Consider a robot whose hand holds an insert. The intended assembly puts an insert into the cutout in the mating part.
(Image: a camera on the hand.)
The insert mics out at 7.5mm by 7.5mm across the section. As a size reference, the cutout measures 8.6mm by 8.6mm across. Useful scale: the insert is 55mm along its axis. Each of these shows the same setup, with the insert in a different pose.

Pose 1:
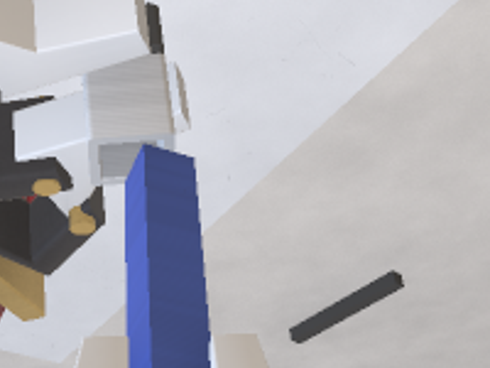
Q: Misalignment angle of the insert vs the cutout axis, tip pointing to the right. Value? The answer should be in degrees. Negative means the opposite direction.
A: 3

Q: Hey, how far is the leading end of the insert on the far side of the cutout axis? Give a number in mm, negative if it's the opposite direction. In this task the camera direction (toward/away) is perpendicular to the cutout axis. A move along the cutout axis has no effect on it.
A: 0

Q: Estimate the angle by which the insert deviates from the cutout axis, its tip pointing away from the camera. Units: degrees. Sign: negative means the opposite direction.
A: 16

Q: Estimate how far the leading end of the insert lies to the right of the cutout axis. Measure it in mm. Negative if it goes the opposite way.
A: 4

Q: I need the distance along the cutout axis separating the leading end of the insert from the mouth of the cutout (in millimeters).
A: 1

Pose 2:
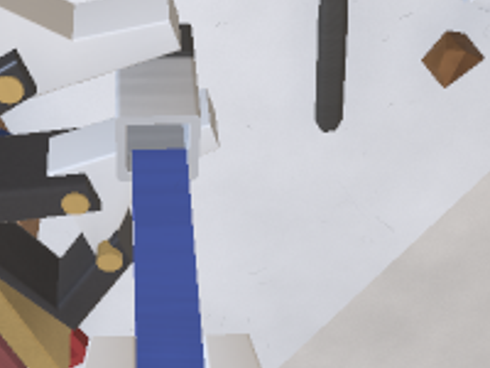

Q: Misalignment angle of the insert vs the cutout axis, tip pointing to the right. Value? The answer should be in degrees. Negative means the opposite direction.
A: 0

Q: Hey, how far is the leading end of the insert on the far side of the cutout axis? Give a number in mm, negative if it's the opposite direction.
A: 0

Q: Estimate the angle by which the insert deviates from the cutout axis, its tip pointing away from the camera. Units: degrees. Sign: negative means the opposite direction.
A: 0

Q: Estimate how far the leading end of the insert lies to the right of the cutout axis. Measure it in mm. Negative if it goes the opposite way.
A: 0

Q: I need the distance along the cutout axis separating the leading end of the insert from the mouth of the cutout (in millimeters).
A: 4

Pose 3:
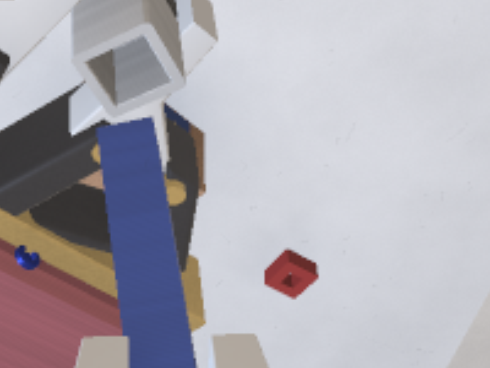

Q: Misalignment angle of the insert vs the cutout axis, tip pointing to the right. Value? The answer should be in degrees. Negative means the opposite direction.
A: -4

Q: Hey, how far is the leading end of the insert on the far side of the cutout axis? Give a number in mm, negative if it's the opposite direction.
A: 5

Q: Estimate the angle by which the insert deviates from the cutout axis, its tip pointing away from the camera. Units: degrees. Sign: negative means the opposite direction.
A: -7

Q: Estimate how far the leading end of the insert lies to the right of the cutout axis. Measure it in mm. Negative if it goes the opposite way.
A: -1

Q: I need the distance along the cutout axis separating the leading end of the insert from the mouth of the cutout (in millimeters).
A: 7

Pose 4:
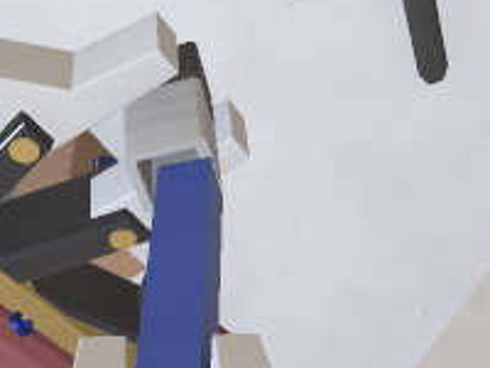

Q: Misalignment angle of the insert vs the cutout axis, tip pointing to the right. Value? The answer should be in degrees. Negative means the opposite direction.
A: 6

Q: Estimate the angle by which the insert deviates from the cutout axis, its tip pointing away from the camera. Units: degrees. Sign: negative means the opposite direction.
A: 5

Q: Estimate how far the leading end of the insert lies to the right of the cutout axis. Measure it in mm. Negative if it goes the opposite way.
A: 2

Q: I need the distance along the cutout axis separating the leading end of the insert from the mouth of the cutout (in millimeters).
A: 1

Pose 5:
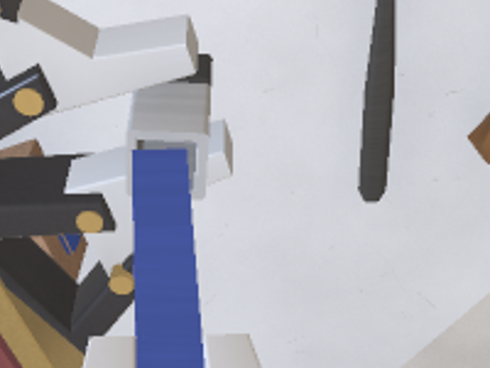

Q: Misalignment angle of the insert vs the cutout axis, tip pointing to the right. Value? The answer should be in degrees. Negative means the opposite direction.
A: -6

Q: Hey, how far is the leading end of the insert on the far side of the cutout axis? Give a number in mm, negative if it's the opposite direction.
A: -3

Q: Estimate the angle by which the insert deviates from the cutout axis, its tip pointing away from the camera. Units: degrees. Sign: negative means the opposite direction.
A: -5

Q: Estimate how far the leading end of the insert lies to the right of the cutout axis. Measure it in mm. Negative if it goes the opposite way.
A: -1

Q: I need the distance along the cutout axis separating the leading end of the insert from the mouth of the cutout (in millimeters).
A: 5

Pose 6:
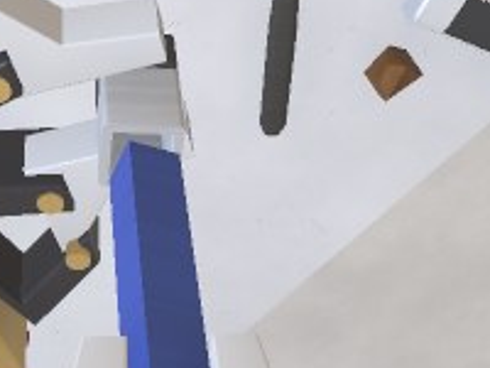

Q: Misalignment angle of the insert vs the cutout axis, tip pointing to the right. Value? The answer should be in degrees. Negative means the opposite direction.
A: -1

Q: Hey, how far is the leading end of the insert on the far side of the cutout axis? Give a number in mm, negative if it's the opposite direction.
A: -4

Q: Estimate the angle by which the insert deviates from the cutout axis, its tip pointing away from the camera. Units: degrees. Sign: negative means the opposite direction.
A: 0

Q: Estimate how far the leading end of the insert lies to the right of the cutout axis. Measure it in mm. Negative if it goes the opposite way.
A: 0

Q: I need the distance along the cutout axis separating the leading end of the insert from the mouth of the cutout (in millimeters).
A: 6

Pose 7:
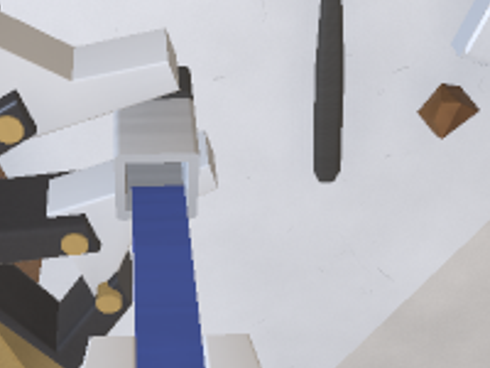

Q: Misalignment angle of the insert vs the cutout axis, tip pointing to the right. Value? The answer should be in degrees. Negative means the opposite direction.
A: 0

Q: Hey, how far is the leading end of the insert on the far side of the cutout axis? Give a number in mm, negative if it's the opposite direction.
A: 3

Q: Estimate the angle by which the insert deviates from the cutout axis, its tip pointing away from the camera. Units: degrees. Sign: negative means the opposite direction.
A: 8

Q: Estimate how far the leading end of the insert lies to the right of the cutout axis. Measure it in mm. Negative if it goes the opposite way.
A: 0

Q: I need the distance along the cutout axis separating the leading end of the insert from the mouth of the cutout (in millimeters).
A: 1

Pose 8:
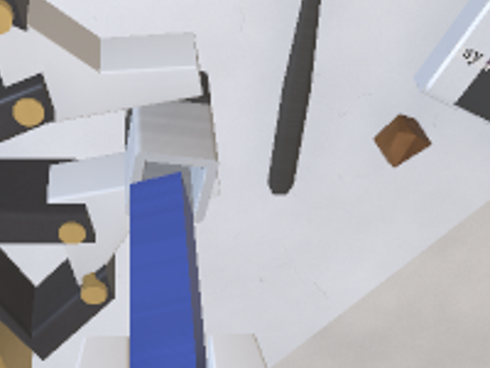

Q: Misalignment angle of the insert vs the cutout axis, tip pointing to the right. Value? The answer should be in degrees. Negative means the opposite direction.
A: 0

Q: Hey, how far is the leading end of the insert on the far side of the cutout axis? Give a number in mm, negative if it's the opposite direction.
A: 0

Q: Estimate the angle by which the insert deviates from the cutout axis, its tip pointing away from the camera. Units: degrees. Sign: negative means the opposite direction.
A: 6

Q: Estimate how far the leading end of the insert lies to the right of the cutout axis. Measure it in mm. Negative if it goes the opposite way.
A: -1

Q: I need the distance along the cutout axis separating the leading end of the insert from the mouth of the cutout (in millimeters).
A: 1
